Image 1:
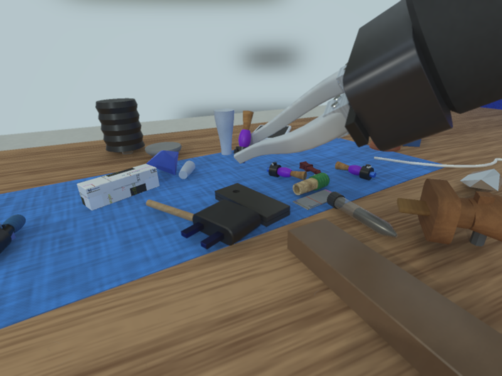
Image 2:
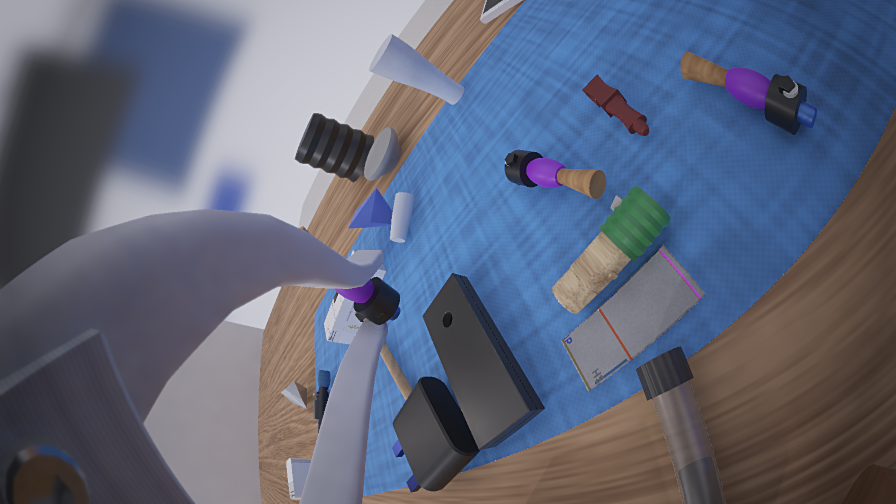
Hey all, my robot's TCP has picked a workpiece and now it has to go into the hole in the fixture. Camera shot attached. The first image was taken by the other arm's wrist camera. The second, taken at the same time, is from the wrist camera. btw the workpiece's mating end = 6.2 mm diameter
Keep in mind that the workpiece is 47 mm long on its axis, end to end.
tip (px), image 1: x=241, y=162
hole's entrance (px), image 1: x=236, y=191
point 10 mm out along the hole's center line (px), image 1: x=235, y=181
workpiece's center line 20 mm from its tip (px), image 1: x=244, y=141
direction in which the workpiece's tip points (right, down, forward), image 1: [-0.13, 0.99, 0.07]
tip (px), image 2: x=394, y=313
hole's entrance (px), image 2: x=447, y=319
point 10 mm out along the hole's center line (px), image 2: x=428, y=316
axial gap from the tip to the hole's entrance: 0.0297 m
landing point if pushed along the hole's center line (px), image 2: x=456, y=324
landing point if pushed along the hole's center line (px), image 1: x=242, y=191
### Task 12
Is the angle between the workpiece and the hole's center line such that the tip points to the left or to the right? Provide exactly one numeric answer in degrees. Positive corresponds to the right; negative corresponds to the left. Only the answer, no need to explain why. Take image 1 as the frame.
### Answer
-10
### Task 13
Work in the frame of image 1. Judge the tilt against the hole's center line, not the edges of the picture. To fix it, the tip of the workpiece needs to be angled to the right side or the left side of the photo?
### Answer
It needs to be angled to the right side.
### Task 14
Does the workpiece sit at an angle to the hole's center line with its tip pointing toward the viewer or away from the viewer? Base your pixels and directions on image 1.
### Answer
toward
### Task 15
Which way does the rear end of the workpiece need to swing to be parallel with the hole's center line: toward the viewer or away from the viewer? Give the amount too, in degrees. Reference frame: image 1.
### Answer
toward, 20 degrees
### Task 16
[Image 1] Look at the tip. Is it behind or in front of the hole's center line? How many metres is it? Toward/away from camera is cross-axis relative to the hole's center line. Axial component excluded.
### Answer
in front, 0.0025 m
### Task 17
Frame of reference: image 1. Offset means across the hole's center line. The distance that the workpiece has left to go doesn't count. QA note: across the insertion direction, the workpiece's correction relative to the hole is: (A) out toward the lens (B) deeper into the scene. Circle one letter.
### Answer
B
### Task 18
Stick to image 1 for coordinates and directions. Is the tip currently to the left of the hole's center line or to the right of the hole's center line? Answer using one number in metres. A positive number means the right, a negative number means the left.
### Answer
0.0064
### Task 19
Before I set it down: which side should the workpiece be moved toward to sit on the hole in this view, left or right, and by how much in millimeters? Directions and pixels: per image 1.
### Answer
Left, 6.4 millimeters
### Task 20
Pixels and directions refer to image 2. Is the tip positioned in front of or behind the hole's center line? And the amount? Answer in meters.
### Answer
in front, 0.0068 m
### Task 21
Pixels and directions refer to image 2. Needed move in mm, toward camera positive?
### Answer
-6.8 mm
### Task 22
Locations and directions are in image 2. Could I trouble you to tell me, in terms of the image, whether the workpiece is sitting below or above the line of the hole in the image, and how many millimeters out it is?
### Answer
Below, 1.3 mm
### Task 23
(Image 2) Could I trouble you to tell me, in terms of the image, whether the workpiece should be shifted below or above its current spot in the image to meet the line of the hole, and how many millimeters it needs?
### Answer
Above, 1.3 mm
